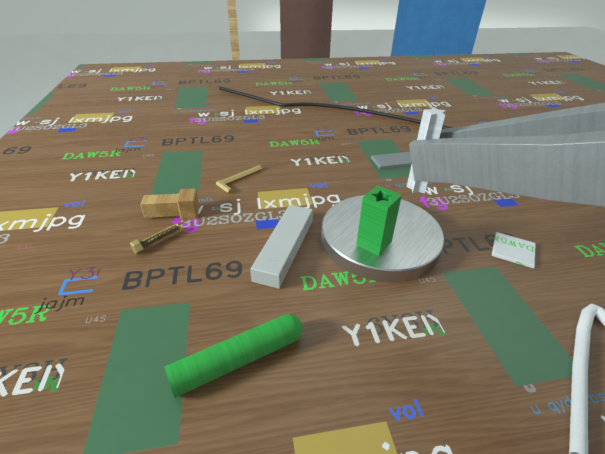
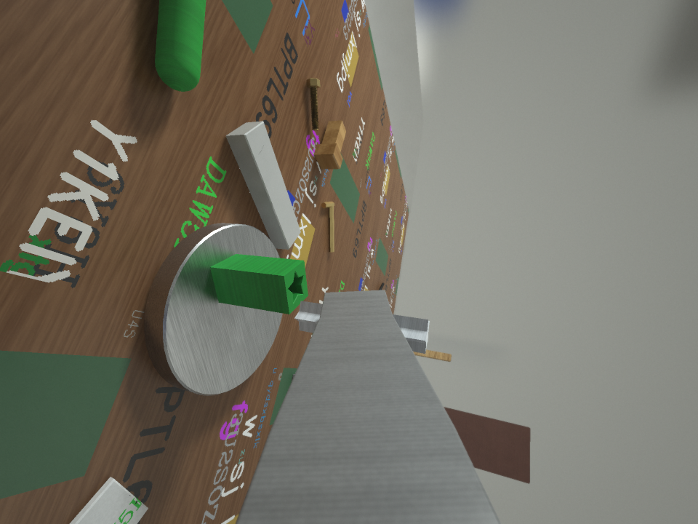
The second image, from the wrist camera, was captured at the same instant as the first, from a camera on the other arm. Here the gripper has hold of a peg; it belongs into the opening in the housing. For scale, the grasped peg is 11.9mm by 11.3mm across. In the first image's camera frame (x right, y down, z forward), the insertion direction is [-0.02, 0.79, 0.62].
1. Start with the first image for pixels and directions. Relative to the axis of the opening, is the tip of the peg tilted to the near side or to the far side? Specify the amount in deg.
0 deg
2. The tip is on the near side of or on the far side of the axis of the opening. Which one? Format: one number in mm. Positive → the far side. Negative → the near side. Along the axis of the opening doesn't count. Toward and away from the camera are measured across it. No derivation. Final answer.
-7
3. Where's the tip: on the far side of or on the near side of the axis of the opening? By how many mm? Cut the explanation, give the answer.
near side, 7 mm
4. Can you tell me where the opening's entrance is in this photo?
(382, 196)
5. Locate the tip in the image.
(416, 188)
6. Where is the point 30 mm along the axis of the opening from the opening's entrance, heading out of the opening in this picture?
(389, 155)
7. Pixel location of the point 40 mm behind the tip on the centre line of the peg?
(432, 126)
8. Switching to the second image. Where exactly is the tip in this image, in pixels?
(302, 314)
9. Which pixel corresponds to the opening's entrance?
(297, 286)
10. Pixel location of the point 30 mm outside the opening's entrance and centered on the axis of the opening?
(356, 294)
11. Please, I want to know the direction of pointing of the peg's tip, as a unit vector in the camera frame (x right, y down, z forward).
[-0.94, -0.09, 0.34]
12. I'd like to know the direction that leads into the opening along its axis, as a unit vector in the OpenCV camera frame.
[-0.94, -0.09, 0.34]
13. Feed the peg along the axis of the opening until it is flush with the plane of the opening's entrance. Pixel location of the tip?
(271, 309)
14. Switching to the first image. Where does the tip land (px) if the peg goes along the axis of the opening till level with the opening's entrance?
(412, 207)
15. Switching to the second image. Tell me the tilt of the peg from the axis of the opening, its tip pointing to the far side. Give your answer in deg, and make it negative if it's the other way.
0
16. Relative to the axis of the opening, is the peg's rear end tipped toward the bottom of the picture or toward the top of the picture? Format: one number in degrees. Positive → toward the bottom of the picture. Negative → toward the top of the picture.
0
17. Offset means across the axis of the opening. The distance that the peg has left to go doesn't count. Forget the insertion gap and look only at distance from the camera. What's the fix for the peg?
Move it away from the camera.
